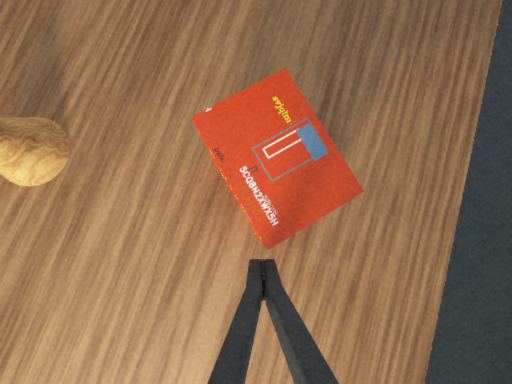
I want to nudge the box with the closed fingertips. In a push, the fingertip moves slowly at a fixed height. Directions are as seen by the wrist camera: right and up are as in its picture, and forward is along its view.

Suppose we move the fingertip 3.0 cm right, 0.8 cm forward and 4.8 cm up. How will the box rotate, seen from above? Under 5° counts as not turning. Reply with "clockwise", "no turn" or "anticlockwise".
anticlockwise

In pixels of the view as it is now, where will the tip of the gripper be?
(306, 192)

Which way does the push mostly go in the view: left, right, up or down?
up

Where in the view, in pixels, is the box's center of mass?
(269, 170)

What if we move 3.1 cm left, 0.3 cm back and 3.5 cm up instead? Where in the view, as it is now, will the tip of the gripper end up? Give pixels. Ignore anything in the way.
(211, 214)

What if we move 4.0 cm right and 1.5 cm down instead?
(325, 293)

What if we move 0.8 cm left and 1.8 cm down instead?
(249, 297)
